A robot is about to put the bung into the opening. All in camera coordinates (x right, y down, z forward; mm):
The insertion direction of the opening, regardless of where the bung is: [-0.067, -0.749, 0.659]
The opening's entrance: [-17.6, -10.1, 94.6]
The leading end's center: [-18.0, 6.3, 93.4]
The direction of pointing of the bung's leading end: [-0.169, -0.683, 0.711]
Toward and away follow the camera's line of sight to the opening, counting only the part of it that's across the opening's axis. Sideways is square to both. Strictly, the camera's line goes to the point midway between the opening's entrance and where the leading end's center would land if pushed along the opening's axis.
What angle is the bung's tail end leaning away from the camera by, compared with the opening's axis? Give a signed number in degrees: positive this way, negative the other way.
-5.8
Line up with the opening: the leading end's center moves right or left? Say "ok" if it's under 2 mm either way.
ok
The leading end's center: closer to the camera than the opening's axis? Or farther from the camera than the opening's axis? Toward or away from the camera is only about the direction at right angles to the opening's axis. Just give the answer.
farther
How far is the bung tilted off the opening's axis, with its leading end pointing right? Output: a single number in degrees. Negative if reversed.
-4.9
